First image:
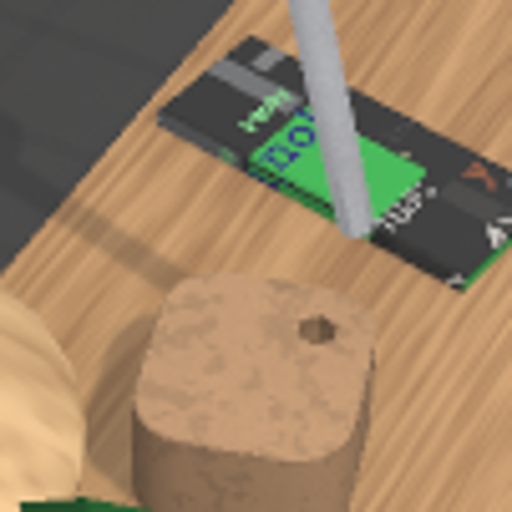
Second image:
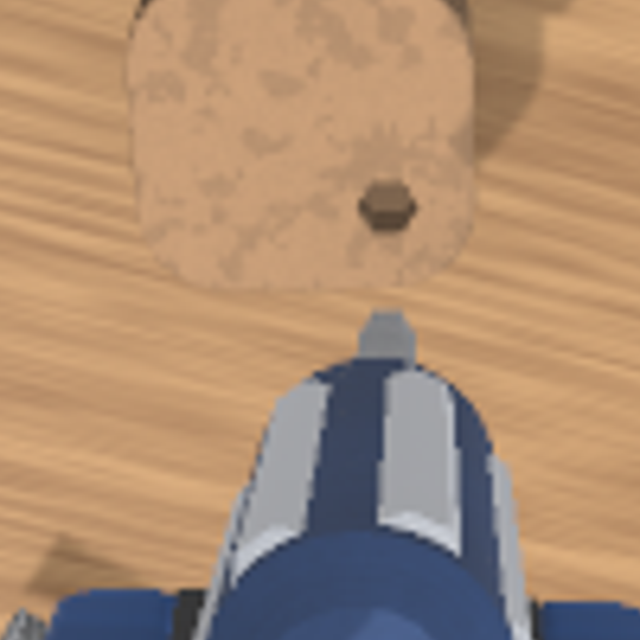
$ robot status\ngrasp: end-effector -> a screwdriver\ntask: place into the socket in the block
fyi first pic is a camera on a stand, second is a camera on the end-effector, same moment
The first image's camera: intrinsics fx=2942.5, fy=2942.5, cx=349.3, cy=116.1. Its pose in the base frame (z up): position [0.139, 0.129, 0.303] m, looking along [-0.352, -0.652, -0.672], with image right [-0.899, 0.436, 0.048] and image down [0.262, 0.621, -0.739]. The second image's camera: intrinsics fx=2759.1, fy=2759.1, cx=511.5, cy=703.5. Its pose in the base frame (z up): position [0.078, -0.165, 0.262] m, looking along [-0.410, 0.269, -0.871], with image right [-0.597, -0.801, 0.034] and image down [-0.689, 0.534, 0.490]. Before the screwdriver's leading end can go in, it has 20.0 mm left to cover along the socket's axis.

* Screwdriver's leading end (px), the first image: (357, 228)
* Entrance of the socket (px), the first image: (316, 329)
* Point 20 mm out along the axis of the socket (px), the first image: (323, 222)
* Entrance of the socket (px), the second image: (387, 207)
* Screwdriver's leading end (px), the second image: (387, 333)
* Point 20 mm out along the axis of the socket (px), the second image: (386, 285)
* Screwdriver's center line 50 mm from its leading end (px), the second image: (378, 454)
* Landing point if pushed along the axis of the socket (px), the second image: (388, 253)
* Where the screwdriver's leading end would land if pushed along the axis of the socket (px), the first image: (349, 335)

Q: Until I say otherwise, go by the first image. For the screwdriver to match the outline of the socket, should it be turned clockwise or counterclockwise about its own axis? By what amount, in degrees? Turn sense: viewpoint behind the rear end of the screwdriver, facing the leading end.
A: Can't tell exactly from this view: somewhere between 22° clockwise and 8° counterclockwise. A closer look or another angle would help.

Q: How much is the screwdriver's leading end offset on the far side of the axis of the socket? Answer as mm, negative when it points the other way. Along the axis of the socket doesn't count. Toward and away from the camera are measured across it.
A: -1

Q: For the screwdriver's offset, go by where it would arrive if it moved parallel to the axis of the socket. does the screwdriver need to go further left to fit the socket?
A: yes

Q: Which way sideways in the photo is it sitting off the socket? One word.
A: right

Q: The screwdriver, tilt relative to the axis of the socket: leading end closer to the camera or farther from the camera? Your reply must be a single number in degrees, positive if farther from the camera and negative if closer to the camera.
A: -2

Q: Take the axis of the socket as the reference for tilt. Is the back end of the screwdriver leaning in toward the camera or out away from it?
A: away
